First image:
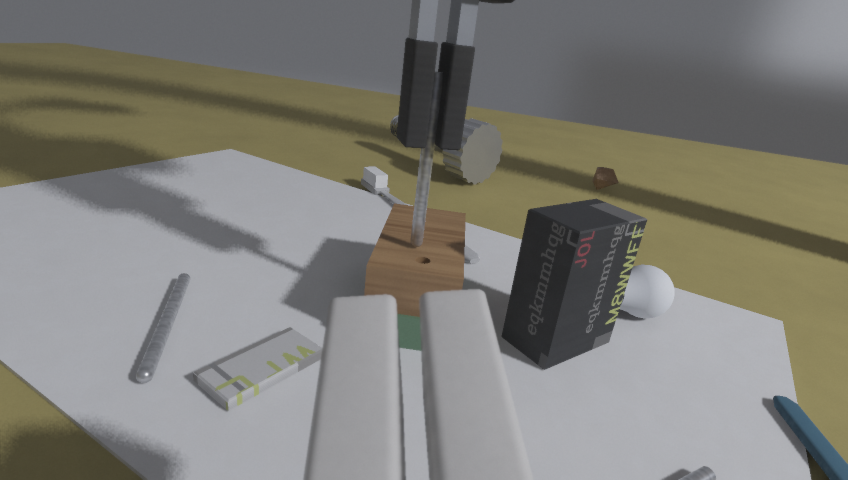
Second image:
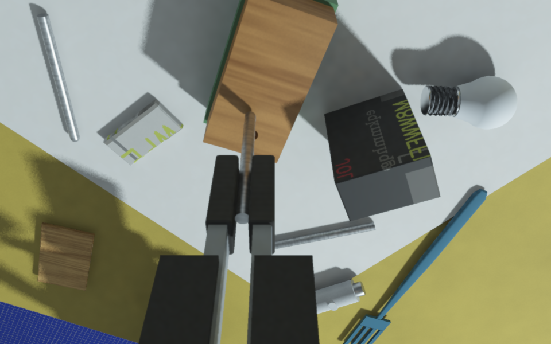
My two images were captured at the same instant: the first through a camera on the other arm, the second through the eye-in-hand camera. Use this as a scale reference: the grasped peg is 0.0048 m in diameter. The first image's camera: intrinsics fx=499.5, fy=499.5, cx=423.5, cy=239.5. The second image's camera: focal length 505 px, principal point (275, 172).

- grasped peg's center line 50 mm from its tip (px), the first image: (431, 116)
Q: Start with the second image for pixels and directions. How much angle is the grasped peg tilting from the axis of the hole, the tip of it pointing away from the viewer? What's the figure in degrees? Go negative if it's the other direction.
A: 0
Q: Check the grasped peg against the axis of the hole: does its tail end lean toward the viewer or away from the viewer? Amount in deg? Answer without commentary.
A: 0 degrees
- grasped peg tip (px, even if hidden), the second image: (250, 114)
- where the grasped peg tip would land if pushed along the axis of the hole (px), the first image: (415, 247)
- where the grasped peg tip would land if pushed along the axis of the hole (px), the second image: (250, 113)
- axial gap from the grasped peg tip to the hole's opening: 0.6 mm
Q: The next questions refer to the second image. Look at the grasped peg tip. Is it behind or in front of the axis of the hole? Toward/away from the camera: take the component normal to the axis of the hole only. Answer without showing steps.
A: in front
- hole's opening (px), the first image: (422, 260)
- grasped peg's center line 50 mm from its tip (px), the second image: (244, 189)
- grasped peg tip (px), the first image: (415, 246)
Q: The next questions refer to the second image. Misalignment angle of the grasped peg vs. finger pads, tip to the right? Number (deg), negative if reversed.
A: 0
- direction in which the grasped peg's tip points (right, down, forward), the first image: [-0.11, 0.91, 0.39]
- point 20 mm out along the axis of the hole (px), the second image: (249, 162)
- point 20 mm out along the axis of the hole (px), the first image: (429, 209)
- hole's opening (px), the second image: (251, 135)
